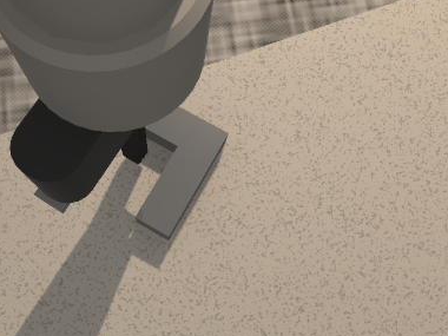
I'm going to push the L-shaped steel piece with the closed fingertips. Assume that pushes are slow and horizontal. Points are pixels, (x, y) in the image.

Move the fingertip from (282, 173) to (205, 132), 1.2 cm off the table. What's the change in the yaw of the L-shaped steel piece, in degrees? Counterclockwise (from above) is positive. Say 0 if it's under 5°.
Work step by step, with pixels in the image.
In the image, it goes mostly left.
The center of mass is at (177, 162).
The push's line passes above the center of mass.
Pushing left, above the center of mass, turns it counterclockwise.
Answer: 21
